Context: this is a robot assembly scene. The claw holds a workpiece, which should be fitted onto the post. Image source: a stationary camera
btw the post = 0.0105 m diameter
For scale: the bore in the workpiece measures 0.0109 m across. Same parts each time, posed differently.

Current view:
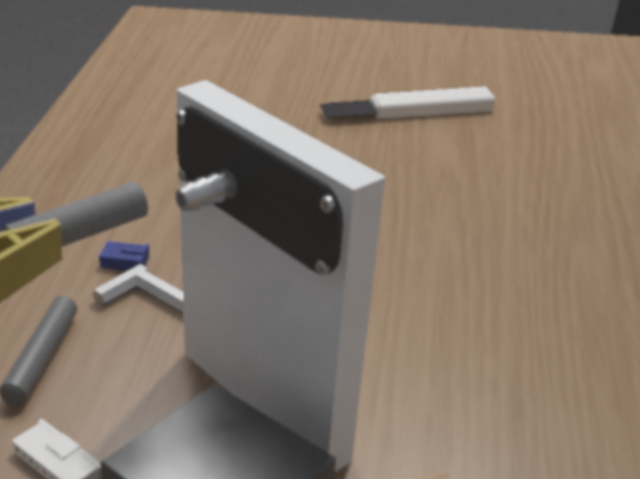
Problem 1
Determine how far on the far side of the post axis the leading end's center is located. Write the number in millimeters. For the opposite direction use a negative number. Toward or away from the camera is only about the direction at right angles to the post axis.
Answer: +11
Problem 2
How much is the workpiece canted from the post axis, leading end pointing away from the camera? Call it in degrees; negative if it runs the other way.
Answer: -3
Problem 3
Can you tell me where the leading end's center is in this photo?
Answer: [139, 199]
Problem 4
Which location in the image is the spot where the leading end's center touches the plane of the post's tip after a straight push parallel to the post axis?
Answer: [162, 190]

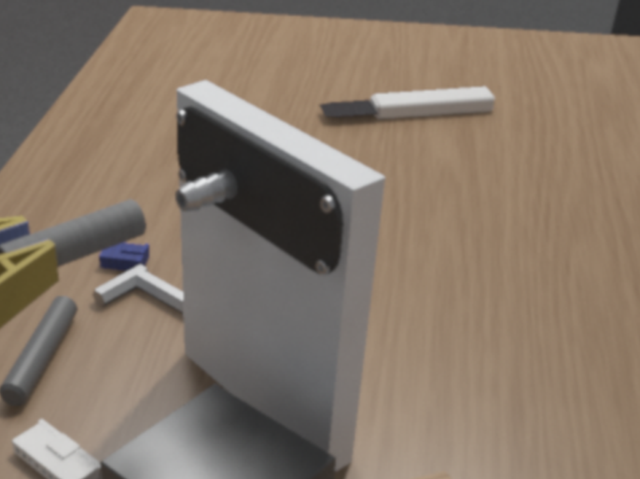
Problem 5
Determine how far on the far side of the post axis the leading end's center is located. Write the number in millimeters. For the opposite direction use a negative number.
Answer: 0
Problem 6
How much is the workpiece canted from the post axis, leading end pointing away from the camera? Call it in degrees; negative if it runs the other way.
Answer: 0
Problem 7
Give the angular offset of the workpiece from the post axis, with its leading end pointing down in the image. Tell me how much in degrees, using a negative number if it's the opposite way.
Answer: 0
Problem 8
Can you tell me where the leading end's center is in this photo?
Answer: [136, 217]
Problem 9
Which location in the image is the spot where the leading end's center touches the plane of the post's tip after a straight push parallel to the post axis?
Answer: [181, 200]

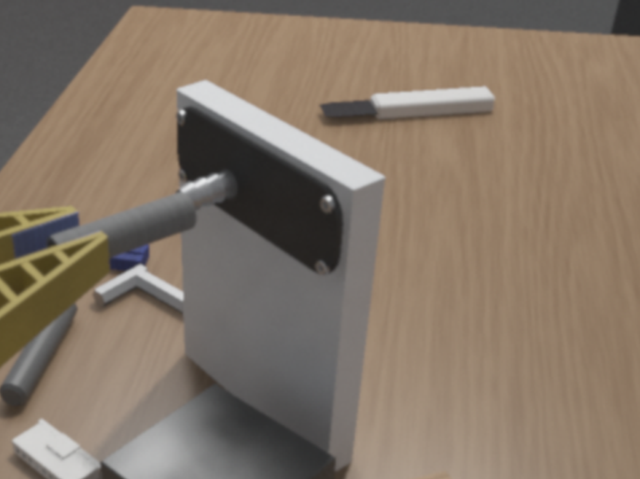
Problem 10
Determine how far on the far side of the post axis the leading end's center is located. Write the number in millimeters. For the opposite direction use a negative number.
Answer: -11
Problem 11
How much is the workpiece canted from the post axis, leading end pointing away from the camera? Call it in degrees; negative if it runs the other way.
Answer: -2
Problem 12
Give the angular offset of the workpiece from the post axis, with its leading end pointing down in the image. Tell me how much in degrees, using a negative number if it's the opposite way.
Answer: +1
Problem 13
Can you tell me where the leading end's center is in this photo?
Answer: [186, 210]
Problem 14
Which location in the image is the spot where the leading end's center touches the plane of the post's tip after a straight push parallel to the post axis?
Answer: [199, 205]

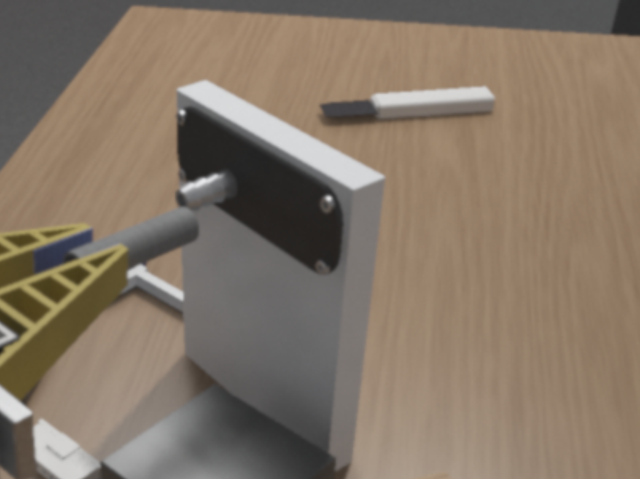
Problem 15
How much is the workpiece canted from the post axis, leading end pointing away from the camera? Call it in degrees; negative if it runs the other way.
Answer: +9
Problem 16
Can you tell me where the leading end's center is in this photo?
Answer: [187, 224]
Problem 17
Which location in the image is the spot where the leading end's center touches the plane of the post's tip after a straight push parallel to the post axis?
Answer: [189, 223]

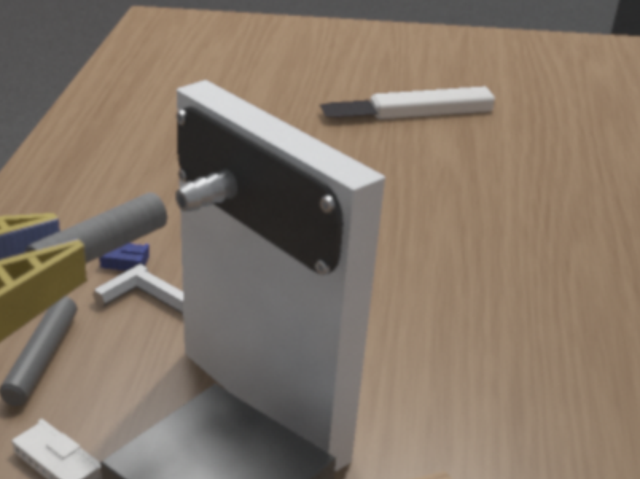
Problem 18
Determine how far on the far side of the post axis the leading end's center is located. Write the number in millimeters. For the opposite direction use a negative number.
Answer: 0
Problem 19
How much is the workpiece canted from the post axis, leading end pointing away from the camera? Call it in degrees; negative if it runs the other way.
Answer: +5
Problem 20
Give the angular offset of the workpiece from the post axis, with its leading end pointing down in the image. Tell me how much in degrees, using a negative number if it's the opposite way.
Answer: -4
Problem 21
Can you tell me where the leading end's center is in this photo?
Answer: [156, 209]
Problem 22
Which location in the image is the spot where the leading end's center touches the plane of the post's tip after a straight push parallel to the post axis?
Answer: [181, 200]

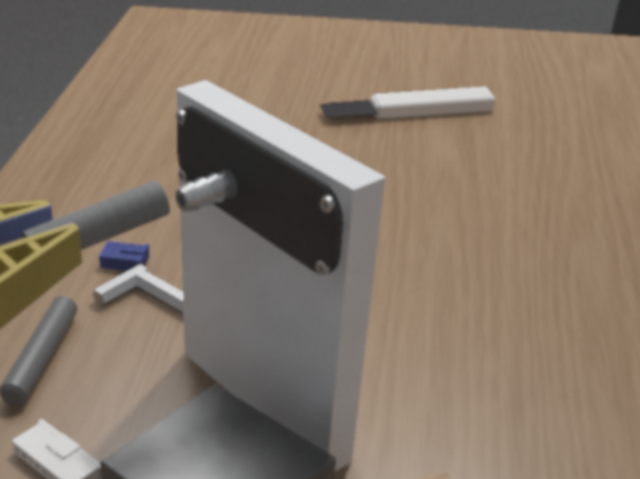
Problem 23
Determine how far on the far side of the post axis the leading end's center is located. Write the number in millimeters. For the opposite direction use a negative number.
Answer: +3
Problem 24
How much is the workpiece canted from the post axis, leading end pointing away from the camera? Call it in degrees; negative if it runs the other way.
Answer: -11
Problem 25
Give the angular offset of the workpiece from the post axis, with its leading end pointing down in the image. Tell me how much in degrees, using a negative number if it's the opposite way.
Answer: -2
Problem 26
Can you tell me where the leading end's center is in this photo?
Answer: [161, 197]
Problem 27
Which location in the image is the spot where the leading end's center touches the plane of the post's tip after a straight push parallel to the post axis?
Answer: [175, 192]

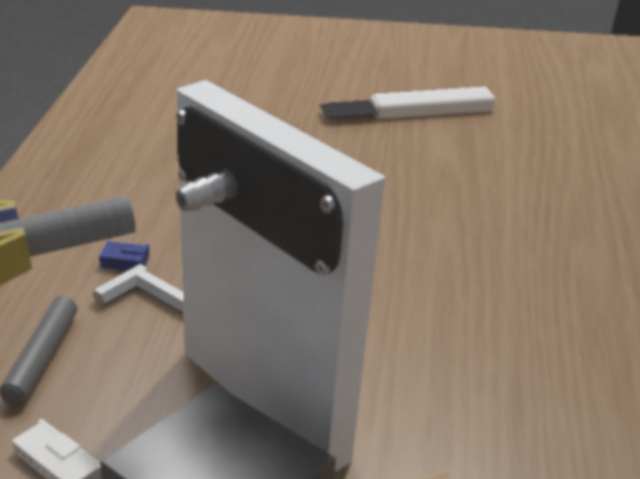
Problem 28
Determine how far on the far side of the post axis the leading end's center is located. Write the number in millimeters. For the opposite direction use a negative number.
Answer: -2
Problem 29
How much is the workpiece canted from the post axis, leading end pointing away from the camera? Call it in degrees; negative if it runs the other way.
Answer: -18
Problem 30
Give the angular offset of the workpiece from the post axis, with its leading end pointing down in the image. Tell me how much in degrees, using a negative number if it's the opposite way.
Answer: +7
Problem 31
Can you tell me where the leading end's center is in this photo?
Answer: [131, 214]
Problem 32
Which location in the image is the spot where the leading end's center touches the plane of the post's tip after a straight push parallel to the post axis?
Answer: [182, 195]

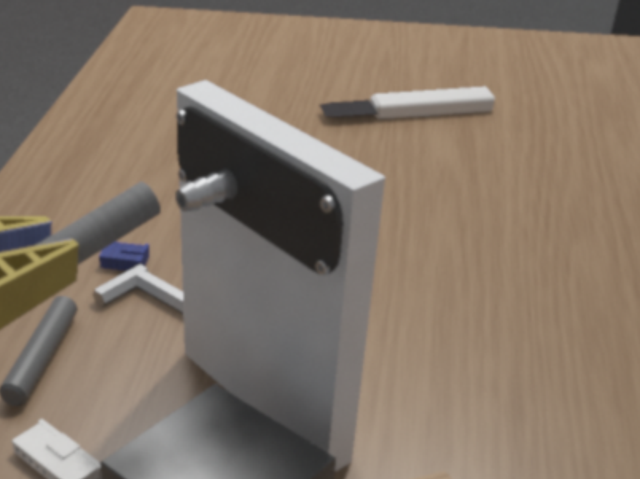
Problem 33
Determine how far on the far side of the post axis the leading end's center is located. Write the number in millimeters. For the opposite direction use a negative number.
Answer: +3
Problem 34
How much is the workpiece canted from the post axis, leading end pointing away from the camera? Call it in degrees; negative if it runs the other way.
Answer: -7
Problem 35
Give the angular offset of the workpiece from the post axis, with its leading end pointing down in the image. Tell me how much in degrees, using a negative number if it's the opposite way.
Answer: -11
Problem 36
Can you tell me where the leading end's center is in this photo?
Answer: [150, 197]
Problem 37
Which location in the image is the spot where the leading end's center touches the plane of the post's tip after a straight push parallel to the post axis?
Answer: [173, 189]
